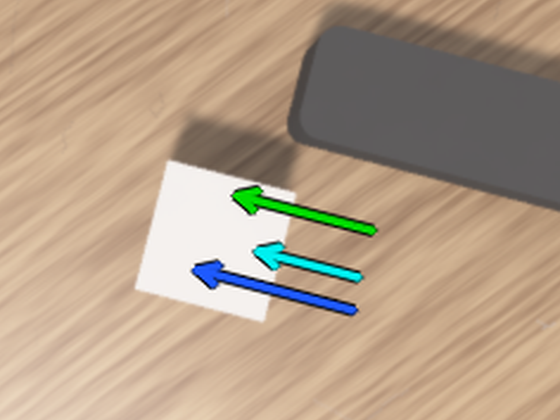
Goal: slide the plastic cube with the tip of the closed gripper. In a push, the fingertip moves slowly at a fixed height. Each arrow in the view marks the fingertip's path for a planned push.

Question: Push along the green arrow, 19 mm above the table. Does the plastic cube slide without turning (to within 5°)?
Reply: No
